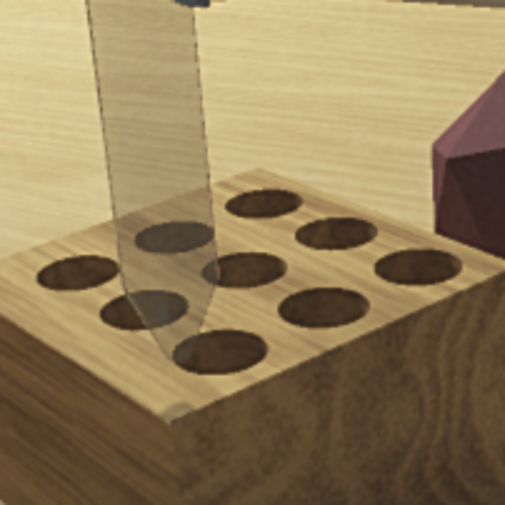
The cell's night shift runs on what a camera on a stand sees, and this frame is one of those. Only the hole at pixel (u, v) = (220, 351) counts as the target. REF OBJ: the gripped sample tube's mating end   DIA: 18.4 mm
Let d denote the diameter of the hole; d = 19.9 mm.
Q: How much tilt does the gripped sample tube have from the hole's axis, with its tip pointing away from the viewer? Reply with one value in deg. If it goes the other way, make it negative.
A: 0.0

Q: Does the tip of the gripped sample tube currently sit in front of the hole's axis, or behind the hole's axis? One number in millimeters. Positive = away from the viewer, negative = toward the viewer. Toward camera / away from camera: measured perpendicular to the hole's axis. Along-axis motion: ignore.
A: -15.0

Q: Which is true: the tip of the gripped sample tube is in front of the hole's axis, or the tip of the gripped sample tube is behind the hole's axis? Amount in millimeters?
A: In front, 15.0 mm

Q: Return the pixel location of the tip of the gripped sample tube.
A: (178, 357)

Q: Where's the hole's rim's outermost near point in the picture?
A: (223, 375)

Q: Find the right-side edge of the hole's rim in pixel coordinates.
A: (268, 346)

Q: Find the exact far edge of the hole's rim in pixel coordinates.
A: (217, 329)

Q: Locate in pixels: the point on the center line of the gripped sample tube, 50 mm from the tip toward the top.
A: (151, 109)

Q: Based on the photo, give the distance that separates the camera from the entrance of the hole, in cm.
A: 29.1 cm

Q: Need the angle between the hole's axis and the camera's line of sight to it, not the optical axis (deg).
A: 62.0 degrees

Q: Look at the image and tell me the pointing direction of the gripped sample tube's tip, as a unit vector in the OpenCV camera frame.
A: [0.09, 0.90, 0.44]

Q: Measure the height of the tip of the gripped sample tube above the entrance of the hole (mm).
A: 7.7 mm

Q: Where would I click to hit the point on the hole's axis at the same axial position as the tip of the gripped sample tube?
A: (216, 318)

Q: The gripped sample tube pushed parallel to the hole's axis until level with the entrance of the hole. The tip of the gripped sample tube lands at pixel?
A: (182, 391)

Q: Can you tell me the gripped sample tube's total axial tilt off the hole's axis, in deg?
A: 0.0 degrees
